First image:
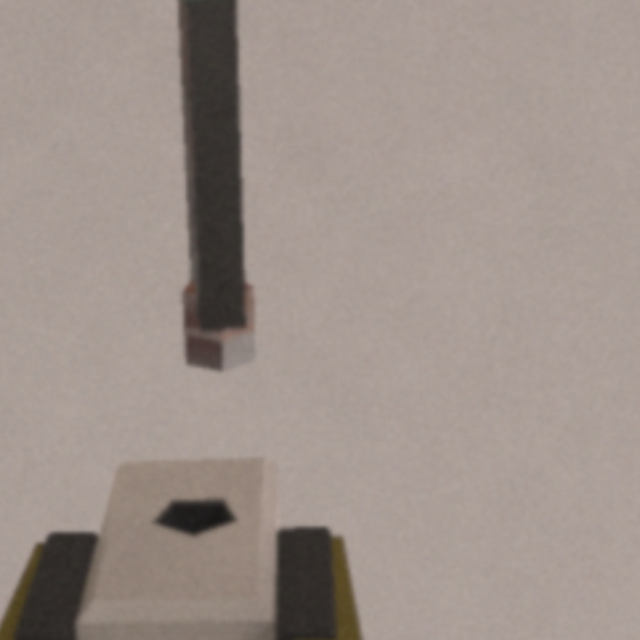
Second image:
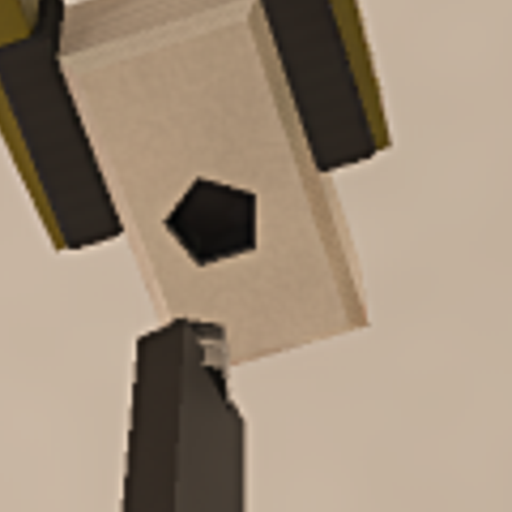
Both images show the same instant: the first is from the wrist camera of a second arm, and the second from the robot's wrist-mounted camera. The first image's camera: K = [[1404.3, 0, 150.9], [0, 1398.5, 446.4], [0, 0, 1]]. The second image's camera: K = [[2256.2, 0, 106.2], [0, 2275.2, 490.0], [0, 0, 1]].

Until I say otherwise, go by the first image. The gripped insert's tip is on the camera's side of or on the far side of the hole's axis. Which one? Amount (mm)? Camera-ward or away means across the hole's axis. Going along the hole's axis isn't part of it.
far side, 4 mm

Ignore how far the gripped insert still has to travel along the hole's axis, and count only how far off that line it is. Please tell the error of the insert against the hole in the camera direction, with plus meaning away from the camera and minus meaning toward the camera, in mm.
+4 mm

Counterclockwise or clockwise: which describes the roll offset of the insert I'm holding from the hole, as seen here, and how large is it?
Counterclockwise, 9°.
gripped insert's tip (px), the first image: (219, 359)
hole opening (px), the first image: (195, 515)
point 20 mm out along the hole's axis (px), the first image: (185, 357)
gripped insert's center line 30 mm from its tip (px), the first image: (209, 96)
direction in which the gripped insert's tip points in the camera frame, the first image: [0.06, 0.91, 0.42]
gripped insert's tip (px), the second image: (193, 350)
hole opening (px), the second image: (214, 222)
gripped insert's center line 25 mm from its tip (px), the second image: (186, 487)
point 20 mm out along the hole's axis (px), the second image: (215, 314)
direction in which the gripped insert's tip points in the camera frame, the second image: [0.06, -0.53, 0.85]
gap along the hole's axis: 18 mm
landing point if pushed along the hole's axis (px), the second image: (194, 265)
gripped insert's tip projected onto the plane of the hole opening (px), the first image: (227, 499)

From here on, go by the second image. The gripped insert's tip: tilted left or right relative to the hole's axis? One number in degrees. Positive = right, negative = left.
1
